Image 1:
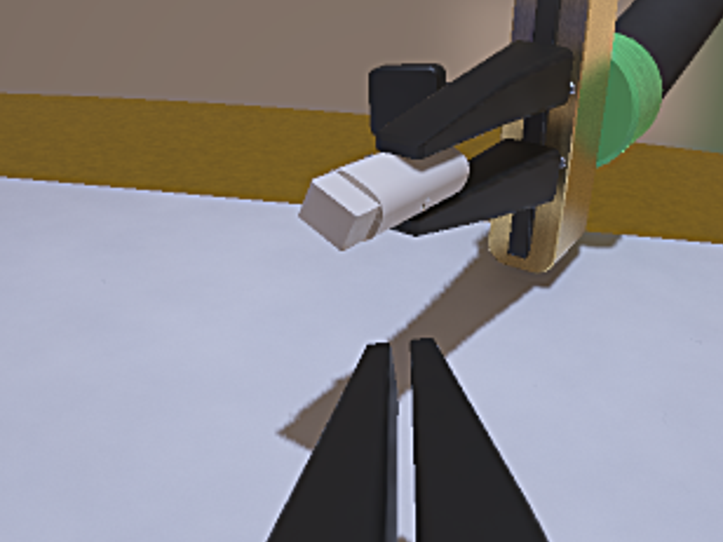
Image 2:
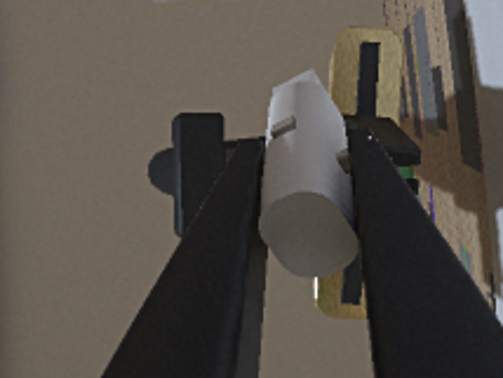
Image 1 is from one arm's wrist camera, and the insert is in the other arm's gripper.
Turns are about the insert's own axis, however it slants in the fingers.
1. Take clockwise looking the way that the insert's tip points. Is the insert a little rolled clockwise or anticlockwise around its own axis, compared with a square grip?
anticlockwise

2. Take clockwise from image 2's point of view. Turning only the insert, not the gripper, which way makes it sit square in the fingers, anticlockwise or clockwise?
clockwise

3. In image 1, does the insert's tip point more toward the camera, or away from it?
toward
